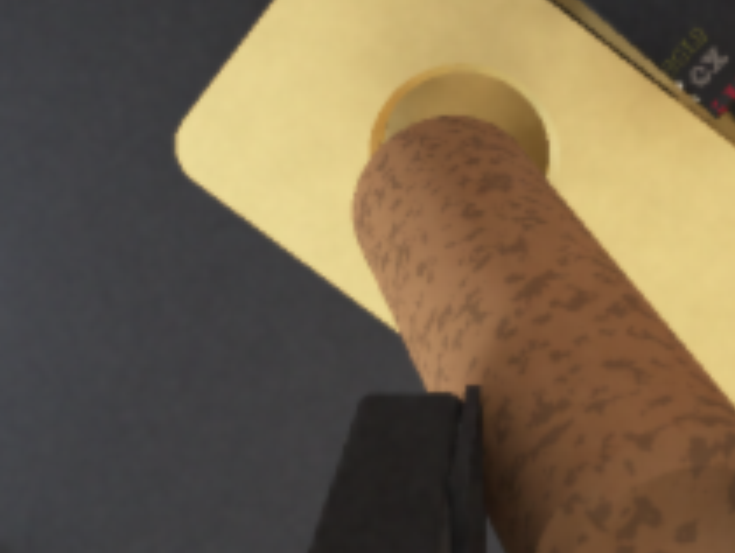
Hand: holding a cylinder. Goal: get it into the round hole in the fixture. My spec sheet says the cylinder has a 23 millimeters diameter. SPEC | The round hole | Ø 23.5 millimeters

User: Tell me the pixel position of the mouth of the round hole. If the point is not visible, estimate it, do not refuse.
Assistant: (464, 157)
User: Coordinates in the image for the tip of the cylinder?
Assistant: (441, 198)
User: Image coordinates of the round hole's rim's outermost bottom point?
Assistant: (465, 239)
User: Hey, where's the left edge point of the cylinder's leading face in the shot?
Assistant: (365, 208)
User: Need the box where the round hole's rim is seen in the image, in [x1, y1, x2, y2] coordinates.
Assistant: [378, 73, 549, 239]
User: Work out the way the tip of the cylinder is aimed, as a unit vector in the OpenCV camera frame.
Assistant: [-0.31, -0.32, 0.90]
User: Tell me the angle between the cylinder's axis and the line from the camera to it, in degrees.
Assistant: 26 degrees
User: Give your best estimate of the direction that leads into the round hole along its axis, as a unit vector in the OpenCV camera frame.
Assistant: [0.02, -0.21, 0.98]
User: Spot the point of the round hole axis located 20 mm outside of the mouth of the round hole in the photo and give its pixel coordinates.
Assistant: (451, 197)
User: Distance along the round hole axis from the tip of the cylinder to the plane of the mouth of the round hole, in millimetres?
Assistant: Unclear from nearly end-on: roughly 6 to 28 mm. A look from the side would settle it.
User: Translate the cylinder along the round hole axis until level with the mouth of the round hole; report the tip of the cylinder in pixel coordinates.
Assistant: (457, 154)
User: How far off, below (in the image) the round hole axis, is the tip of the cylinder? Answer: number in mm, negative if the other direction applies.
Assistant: -0.5
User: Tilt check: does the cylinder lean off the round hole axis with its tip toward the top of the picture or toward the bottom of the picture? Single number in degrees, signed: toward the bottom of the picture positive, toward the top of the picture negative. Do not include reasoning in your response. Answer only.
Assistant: -7
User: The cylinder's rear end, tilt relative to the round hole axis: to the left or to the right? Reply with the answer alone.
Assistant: right
